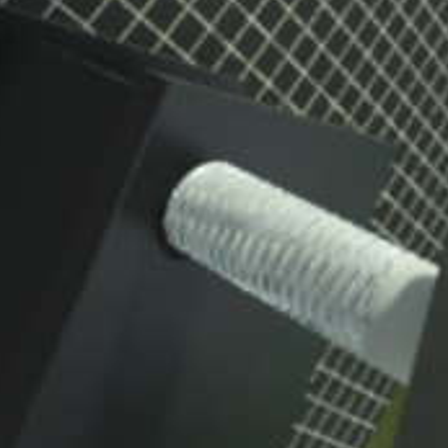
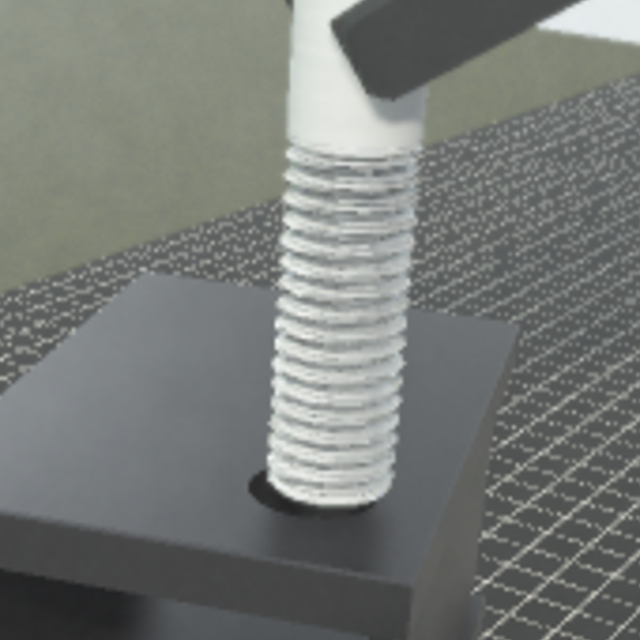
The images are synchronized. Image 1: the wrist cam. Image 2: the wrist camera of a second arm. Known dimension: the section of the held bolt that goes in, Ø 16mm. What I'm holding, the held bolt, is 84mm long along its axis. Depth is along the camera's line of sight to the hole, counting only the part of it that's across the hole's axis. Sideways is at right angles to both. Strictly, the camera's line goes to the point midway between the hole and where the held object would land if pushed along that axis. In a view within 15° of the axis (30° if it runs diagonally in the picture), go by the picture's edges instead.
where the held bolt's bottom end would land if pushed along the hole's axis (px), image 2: (328, 500)
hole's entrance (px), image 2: (313, 490)
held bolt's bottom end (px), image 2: (329, 481)
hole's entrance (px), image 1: (198, 214)
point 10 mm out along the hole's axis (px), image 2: (319, 417)
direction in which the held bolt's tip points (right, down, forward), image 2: [-0.05, 0.90, 0.43]
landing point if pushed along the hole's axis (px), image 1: (193, 200)
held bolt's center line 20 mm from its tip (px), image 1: (284, 249)
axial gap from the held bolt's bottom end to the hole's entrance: 3 mm
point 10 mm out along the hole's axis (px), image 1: (236, 235)
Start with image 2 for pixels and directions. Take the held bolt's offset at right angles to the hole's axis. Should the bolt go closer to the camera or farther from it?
Farther
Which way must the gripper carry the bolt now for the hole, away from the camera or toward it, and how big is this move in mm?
Away from the camera, 3 mm.
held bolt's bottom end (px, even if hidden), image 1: (202, 205)
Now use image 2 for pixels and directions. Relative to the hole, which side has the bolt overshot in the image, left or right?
Right
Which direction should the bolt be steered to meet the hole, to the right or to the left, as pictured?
It should be steered to the left.
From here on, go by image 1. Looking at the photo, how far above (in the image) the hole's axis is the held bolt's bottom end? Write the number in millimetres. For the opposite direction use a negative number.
2
